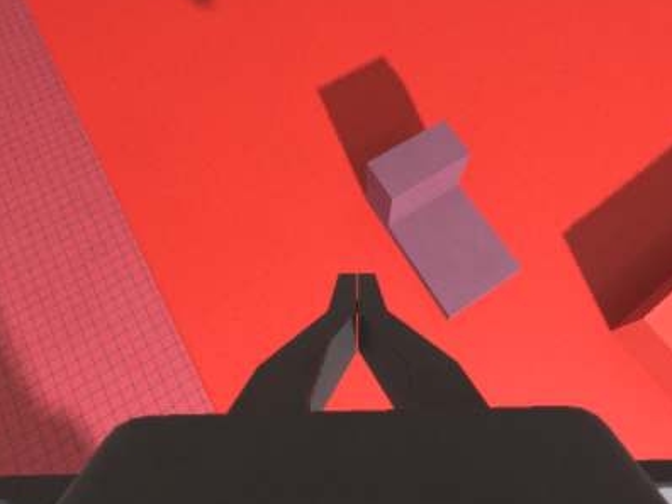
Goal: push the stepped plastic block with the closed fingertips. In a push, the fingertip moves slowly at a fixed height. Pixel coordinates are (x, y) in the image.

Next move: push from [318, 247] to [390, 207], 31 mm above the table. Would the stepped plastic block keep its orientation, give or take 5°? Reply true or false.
true
